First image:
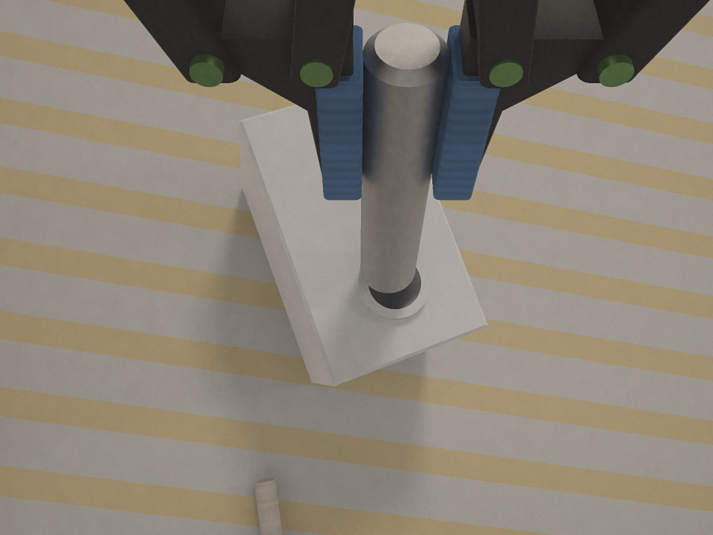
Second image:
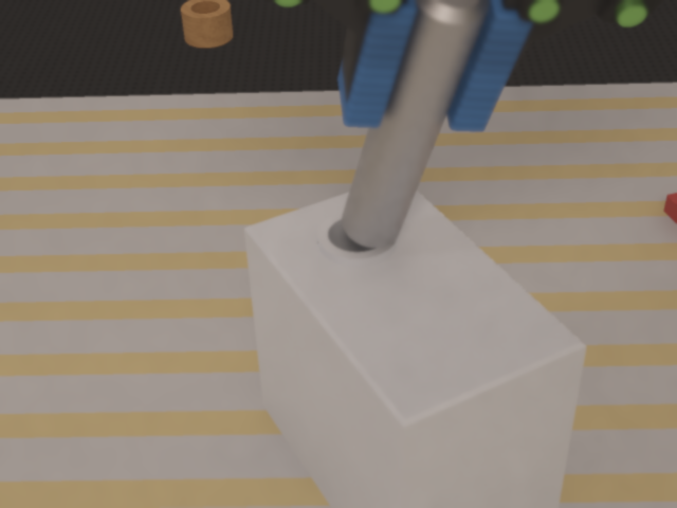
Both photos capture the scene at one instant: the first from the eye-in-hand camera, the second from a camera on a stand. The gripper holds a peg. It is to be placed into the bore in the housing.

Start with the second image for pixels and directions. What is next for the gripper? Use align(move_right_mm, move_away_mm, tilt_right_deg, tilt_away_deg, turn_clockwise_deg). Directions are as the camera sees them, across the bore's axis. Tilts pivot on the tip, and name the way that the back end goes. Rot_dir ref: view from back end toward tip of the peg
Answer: align(-2.7, 1.6, -11, 18, 0)
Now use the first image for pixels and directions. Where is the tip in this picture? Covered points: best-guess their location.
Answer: (387, 272)
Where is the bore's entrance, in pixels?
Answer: (394, 282)
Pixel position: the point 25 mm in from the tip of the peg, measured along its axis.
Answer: (392, 214)
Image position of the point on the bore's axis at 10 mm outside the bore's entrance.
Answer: (404, 276)
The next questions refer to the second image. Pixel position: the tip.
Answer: (369, 227)
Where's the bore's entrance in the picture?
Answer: (357, 233)
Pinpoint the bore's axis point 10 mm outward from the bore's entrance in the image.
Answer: (356, 196)
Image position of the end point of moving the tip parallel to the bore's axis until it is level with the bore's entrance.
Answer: (369, 237)
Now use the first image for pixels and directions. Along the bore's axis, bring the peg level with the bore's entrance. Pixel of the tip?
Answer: (384, 273)
